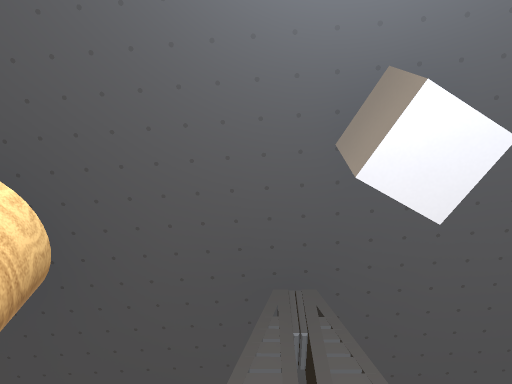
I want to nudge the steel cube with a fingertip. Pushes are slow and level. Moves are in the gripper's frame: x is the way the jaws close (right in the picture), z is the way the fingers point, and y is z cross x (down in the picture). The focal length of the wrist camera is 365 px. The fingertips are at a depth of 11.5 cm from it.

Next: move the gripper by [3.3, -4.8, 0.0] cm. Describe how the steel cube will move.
It slides, and turns counterclockwise by about 30° (seen from above).
